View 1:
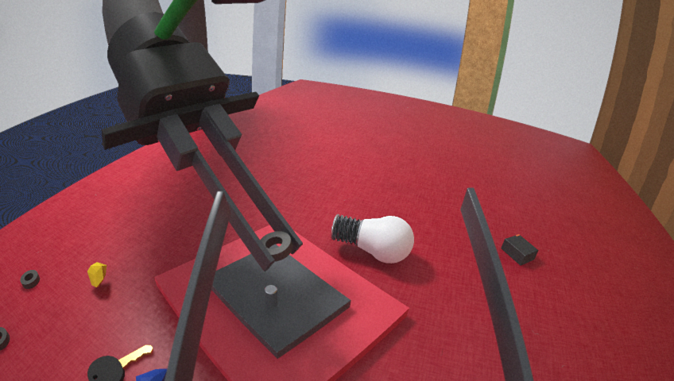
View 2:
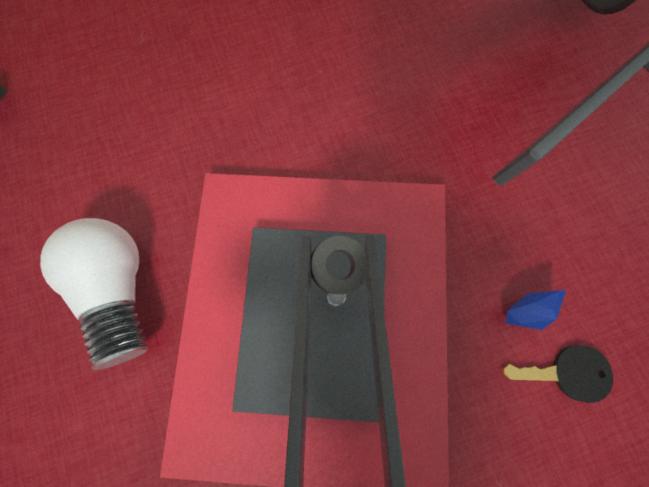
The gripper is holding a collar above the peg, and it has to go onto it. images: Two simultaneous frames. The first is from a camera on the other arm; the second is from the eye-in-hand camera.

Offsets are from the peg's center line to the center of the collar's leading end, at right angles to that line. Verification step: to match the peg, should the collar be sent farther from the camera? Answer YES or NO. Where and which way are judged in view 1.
YES
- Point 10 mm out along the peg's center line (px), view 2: (336, 293)
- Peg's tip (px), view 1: (270, 288)
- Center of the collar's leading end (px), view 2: (336, 265)
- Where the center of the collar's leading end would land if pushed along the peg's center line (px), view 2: (336, 281)
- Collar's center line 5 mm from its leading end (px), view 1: (274, 243)

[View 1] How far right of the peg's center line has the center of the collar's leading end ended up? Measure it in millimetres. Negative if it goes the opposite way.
+4.6
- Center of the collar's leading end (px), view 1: (276, 249)
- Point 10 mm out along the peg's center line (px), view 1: (270, 278)
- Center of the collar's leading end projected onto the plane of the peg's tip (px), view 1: (277, 294)
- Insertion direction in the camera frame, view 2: [0.03, 0.24, 0.97]
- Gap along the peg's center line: 39.4 mm
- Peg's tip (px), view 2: (336, 296)
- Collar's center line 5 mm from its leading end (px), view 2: (339, 264)

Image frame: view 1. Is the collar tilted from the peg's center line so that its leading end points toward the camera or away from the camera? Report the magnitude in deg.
Away, 3.2 deg

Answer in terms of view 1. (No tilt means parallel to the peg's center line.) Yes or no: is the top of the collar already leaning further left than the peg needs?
yes

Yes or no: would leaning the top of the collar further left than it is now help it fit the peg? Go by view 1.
no

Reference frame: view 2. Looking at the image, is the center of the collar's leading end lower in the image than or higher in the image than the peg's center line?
Higher

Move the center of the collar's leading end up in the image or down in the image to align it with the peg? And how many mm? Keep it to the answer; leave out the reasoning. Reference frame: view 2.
Down, 7.0 mm

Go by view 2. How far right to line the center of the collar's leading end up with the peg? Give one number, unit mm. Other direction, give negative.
0.0
